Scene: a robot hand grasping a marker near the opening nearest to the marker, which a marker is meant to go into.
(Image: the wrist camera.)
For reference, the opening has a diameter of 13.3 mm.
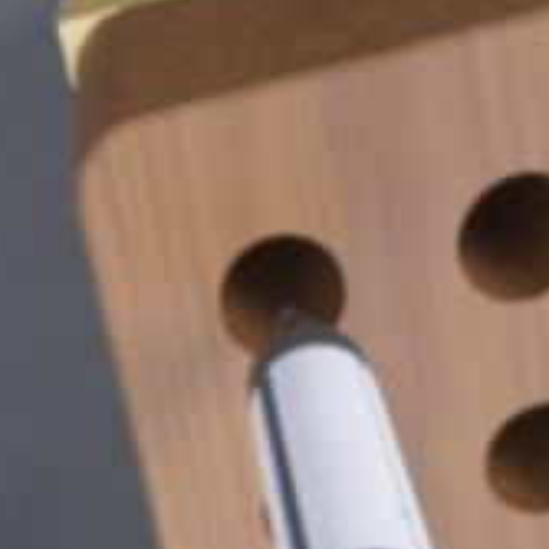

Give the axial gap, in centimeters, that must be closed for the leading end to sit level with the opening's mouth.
0.25 cm
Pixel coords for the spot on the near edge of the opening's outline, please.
(266, 236)
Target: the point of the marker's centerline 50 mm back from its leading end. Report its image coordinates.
(347, 533)
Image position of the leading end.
(289, 313)
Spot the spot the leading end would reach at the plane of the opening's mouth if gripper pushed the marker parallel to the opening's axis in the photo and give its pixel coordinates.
(287, 304)
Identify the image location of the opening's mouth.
(282, 298)
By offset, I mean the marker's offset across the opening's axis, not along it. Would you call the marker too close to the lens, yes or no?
No
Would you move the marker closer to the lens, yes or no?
Yes
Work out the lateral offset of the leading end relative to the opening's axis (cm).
0.09 cm
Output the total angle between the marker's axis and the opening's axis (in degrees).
0°
